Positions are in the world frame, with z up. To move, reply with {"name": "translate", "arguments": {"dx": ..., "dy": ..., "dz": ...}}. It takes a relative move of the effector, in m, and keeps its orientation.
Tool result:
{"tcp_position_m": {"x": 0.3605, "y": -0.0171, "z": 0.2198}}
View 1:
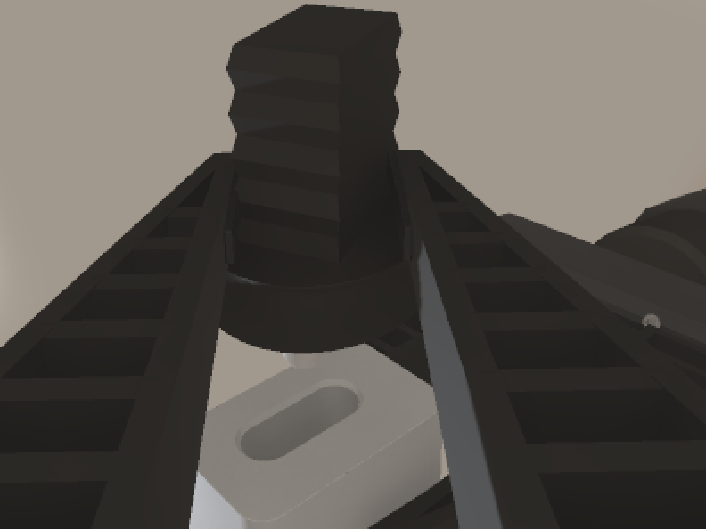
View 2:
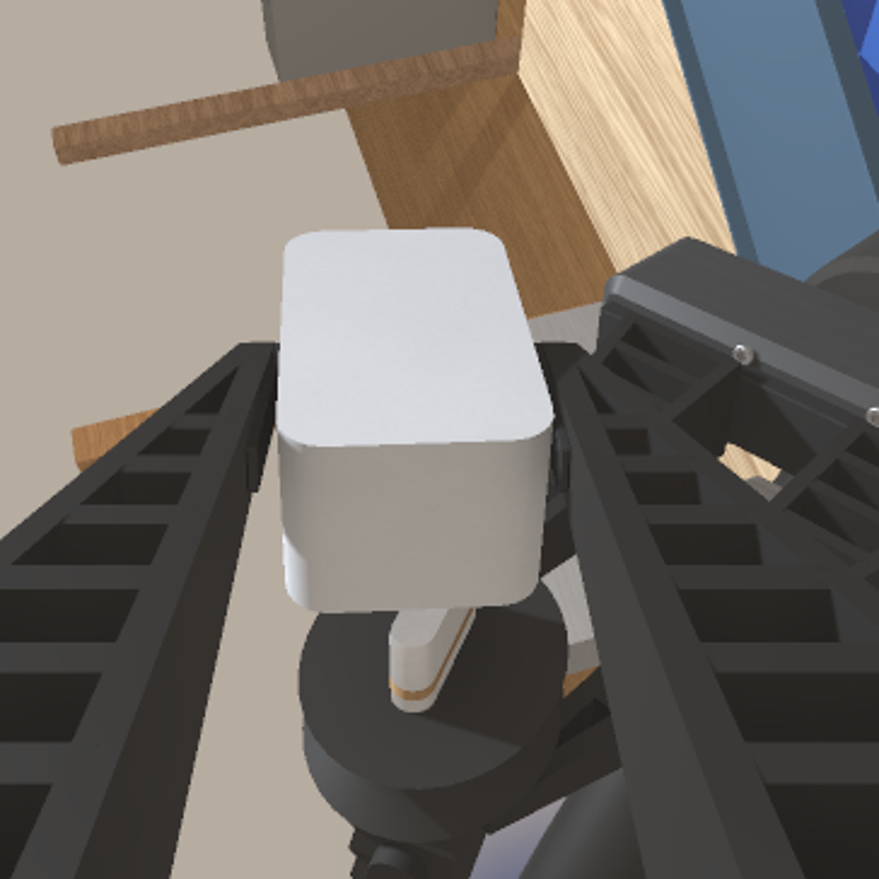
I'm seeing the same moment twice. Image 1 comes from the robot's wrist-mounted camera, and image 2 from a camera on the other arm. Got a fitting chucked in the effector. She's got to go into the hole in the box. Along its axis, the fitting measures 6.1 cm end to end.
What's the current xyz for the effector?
{"x": 0.3605, "y": -0.0171, "z": 0.2198}
